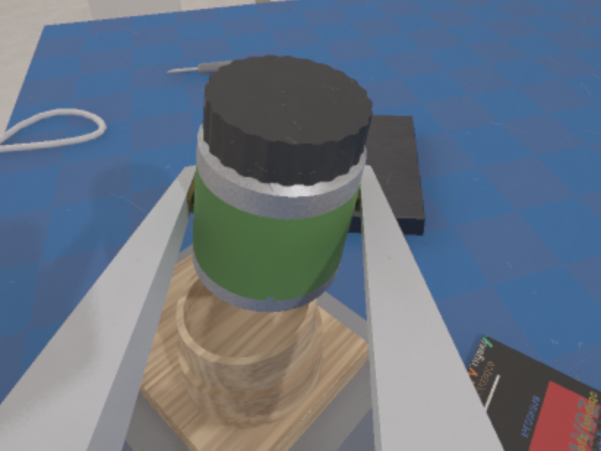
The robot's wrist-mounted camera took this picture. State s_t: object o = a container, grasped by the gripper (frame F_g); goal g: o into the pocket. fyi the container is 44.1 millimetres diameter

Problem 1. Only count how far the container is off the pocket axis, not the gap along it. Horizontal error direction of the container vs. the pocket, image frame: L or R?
R

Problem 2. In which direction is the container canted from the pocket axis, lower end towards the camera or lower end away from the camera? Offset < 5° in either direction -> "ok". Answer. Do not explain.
ok

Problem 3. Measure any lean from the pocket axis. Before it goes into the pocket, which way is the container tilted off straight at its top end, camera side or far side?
Camera side

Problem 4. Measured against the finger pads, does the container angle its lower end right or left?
left

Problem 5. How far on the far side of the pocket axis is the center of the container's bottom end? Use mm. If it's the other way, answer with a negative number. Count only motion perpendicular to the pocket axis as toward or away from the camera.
-17.5

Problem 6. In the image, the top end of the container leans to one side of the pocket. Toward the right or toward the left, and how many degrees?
Toward the right, 9°

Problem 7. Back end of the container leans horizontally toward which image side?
Right
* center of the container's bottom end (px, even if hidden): [267, 254]
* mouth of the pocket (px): [247, 300]
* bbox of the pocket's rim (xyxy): [183, 253, 309, 357]
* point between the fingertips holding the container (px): [279, 171]
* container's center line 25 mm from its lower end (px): [276, 191]
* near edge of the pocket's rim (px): [252, 356]
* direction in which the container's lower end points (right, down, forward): [-0.18, 0.85, 0.50]
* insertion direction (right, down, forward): [-0.01, 0.86, 0.51]
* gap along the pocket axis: 39.9 mm
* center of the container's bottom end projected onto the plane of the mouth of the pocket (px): [274, 337]
